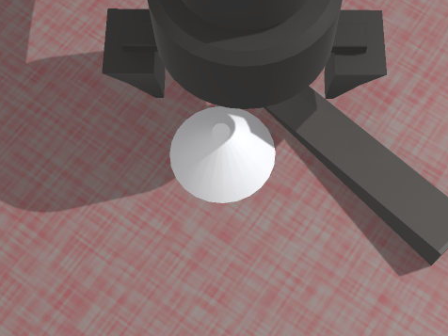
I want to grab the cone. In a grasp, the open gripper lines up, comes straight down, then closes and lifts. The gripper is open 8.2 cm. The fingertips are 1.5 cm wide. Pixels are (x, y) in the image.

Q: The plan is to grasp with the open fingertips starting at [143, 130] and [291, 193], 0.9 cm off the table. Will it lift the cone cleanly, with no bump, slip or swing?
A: No.
